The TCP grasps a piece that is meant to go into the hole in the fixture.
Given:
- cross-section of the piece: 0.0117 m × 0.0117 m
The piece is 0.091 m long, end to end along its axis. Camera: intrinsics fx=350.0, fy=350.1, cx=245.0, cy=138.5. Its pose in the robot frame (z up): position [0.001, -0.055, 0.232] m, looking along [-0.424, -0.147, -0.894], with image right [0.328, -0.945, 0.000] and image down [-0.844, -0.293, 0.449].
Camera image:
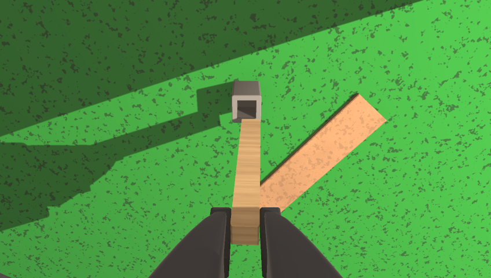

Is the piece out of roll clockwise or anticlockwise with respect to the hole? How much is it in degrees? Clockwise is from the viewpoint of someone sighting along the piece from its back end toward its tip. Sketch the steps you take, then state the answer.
Across its tip, its midline runs from (243, 126) to (259, 126)
Matched to the hole, that would run from (243, 126) to (259, 126)
So it's rolled about 0°
Final answer: 0 deg
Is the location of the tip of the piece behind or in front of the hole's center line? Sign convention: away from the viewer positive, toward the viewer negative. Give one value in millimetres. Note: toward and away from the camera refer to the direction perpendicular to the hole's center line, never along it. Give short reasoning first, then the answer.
Tip at (251, 126), hole at (246, 109)
Gap along the axis ≈ 2.1 mm
Pushed straight in, it lands at (251, 125)
Its miss has a component of 15.9 px away from the viewer
Scale that way ≈ 1.47 px/mm
Offset = 15.9 / 1.47 = 10.8 mm
Final answer: 10.8
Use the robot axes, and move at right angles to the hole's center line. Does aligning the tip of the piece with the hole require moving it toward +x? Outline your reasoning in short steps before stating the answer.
Move to the right ≈ -2.7 mm, along [0.35, -0.94, 0.00]
Move away from the viewer ≈ -10.8 mm, along [-0.94, -0.35, 0.00]
x: -2.7 × 0.35 + -10.8 × -0.94 = 9.2 mm
Final answer: yes
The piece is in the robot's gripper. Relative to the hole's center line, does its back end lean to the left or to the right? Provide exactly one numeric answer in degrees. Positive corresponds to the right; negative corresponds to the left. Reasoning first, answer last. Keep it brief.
Tip at (251, 126)
50 mm back along its center line: (248, 174)
If it were straight, that would be at (252, 168)
The difference has a component of 4.4 px to the left
At about 1.99 px/mm, that's 4.4 / 1.99 = 2.2 mm
Its back end leans asin(2.2 / 50) = 3° that way, so its tip points to the right
Final answer: -3
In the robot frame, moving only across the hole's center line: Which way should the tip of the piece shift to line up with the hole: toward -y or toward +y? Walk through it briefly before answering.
Move to the right ≈ -2.7 mm, along [0.35, -0.94, 0.00]
Move away from the viewer ≈ -10.8 mm, along [-0.94, -0.35, 0.00]
y: -2.7 × -0.94 + -10.8 × -0.35 = 6.3 mm
Final answer: +y
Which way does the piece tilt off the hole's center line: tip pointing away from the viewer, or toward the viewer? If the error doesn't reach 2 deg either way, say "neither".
toward
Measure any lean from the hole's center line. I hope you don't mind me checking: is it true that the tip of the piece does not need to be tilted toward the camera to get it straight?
Yes
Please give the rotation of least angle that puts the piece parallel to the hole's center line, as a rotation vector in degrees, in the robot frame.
[1, 5, 0]
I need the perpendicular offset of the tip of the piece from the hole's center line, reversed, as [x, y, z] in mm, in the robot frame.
[9.2, 6.3, 0.0]
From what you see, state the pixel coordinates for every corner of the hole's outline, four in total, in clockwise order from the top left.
(236, 100), (256, 100), (255, 118), (236, 118)
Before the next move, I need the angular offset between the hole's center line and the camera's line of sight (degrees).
22 deg
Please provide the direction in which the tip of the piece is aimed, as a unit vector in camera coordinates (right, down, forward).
[0.04, -0.51, 0.86]
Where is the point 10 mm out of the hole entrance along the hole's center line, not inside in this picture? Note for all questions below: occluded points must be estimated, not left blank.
(246, 115)
